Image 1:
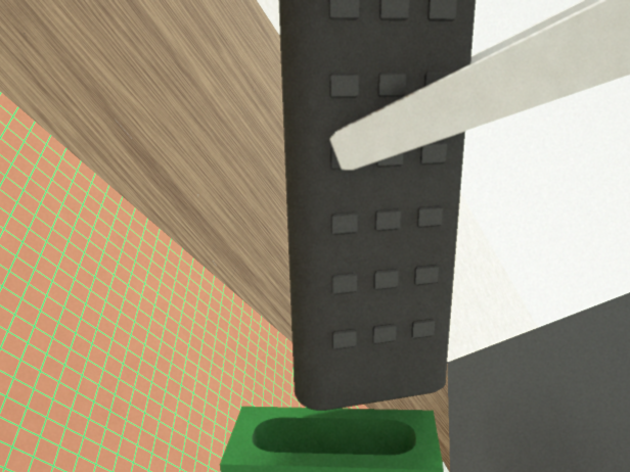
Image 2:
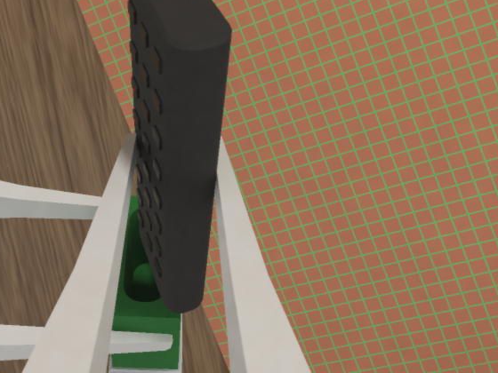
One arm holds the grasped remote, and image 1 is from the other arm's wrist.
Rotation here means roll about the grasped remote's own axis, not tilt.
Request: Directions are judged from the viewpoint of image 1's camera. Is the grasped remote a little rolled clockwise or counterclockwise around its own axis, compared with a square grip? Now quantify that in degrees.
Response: Counterclockwise, 21°
